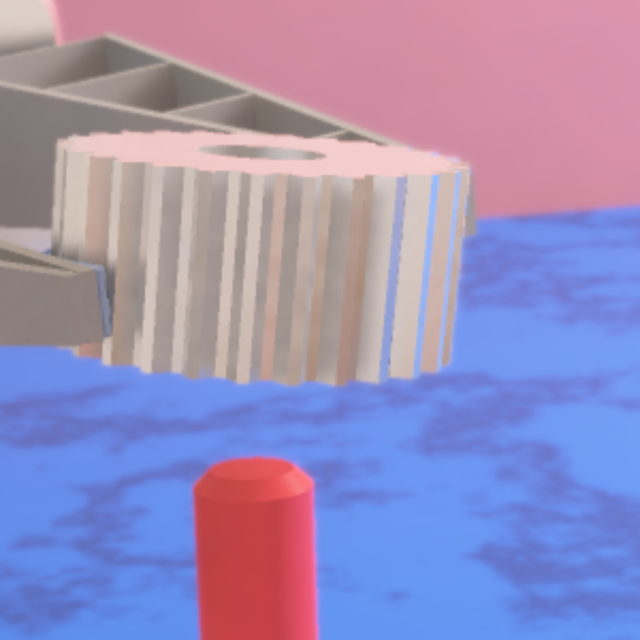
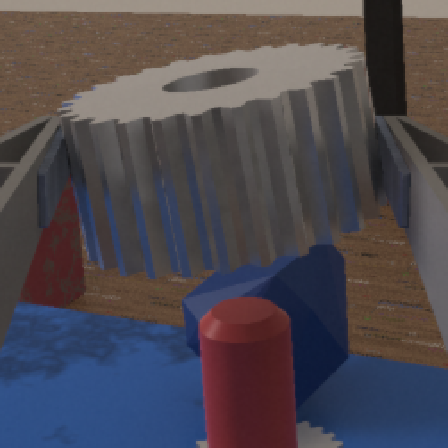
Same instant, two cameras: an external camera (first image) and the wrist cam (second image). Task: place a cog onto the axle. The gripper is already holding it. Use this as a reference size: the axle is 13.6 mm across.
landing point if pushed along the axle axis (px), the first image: (252, 468)
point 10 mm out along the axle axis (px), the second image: (238, 245)
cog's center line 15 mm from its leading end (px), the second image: (218, 119)
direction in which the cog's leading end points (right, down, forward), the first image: [-0.04, 0.95, 0.30]
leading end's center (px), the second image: (236, 218)
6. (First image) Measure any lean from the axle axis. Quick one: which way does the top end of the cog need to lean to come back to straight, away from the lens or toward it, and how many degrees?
Toward the lens, 2°
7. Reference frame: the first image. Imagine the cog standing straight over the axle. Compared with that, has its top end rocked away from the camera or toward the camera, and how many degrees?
Away from the camera, 2 degrees.
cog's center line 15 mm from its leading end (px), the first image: (257, 208)
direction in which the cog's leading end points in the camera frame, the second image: [0.18, 0.98, 0.12]
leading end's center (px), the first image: (247, 345)
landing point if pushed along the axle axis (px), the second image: (243, 309)
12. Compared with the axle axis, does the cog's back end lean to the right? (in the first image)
yes
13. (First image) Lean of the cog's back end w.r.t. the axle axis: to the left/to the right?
right
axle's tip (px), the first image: (251, 468)
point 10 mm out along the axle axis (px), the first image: (248, 381)
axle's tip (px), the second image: (243, 309)
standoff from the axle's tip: 14.2 mm
